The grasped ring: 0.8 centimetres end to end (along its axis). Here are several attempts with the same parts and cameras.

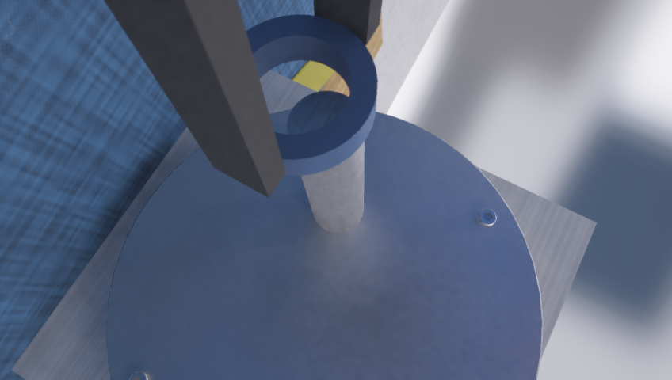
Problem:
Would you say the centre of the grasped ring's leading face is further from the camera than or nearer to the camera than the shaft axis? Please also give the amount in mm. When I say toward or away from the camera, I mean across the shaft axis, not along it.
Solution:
Further, 3.0 mm
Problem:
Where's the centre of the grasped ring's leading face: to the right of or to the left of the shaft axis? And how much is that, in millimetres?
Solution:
Left, 4.1 mm
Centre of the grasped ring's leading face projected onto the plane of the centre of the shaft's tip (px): (302, 115)
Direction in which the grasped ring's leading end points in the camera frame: [0.04, 0.32, 0.95]

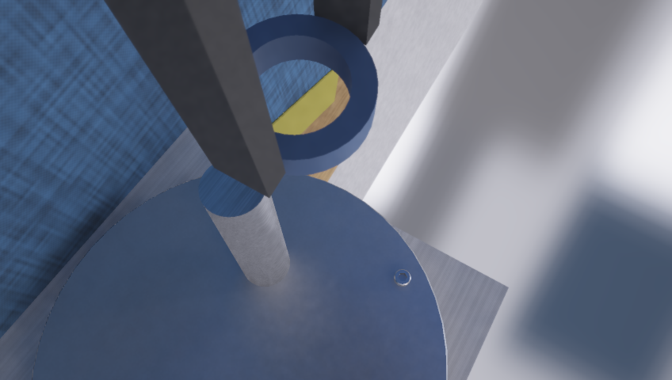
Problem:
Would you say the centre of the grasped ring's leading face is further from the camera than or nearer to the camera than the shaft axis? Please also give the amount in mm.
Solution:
Further, 1.1 mm
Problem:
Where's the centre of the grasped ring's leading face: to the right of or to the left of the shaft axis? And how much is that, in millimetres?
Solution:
Right, 17.1 mm
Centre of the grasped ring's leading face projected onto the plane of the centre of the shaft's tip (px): (306, 161)
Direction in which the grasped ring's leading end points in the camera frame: [0.00, 0.31, 0.95]

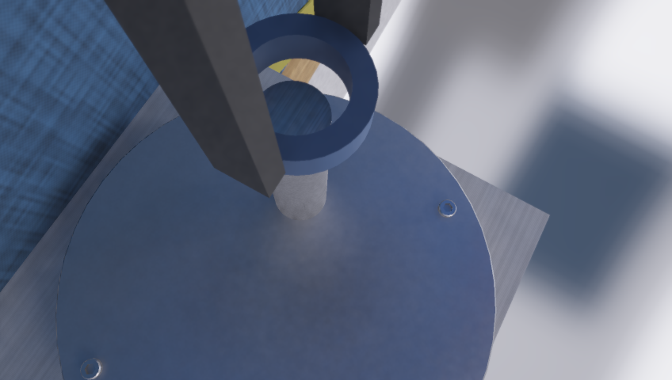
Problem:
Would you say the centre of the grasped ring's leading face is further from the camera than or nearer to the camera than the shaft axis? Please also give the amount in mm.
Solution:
Further, 1.7 mm
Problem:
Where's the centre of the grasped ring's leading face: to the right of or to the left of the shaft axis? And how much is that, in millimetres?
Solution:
Right, 1.3 mm
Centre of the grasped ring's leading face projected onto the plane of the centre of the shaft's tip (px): (298, 107)
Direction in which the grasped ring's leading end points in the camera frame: [-0.04, 0.29, 0.96]

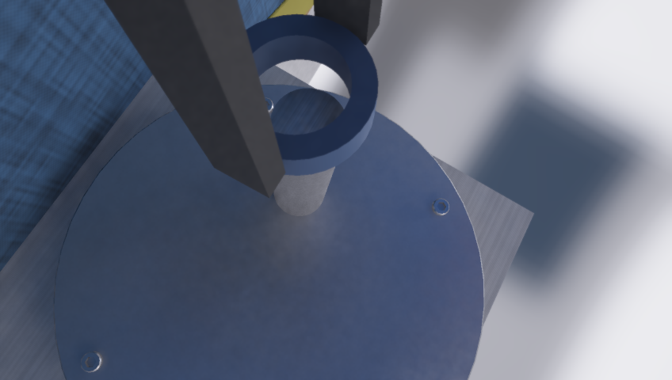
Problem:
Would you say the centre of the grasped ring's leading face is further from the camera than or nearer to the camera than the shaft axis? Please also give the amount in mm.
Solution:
Further, 2.2 mm
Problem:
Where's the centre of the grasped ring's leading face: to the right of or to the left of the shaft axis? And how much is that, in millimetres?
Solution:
Left, 2.4 mm
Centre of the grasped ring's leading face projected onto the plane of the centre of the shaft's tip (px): (298, 111)
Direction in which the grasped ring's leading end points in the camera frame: [0.00, 0.31, 0.95]

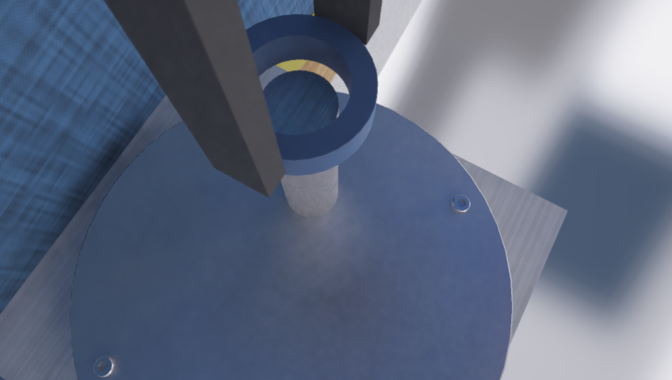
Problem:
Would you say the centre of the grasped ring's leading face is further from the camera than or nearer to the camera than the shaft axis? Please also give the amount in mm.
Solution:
0.0 mm
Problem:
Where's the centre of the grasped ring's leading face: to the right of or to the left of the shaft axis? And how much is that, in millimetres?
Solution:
0.0 mm
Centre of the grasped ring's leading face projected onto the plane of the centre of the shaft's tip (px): (298, 105)
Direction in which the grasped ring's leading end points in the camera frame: [0.00, 0.31, 0.95]

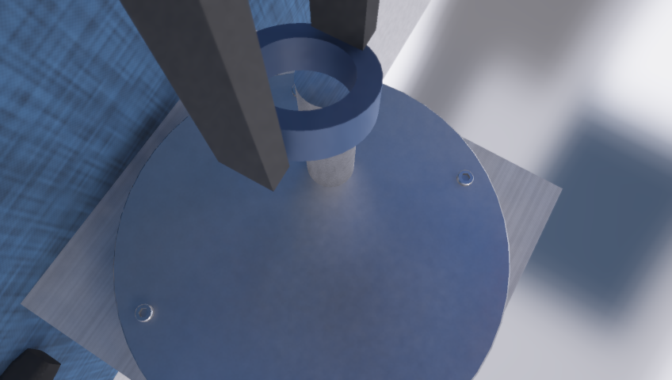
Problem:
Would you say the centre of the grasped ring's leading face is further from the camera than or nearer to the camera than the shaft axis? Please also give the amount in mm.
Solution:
Nearer, 12.6 mm
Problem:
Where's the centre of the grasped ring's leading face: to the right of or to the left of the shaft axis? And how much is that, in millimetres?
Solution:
Left, 5.6 mm
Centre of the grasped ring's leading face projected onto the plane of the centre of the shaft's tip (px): (306, 131)
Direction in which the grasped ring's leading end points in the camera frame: [-0.04, 0.60, 0.80]

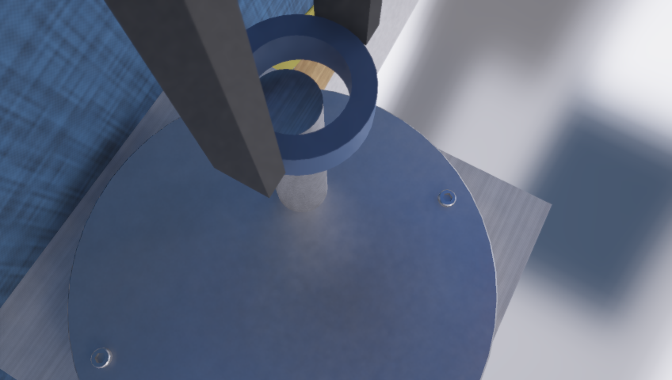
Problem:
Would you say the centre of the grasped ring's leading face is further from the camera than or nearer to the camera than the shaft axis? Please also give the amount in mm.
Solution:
Nearer, 3.0 mm
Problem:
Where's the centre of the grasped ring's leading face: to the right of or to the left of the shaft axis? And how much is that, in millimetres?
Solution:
Right, 2.5 mm
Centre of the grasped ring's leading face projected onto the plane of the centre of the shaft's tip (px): (300, 113)
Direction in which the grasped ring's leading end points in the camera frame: [0.00, 0.31, 0.95]

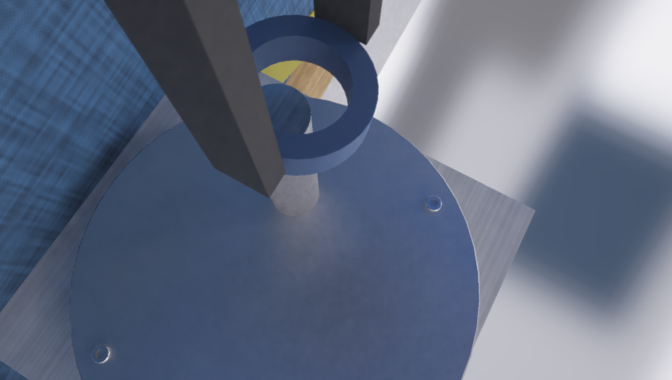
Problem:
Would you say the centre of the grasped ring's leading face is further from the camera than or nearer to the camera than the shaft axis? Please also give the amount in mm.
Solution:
Nearer, 4.3 mm
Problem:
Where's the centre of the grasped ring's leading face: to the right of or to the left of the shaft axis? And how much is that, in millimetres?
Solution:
Right, 4.4 mm
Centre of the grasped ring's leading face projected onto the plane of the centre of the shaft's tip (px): (299, 129)
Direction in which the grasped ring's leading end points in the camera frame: [-0.10, 0.33, 0.94]
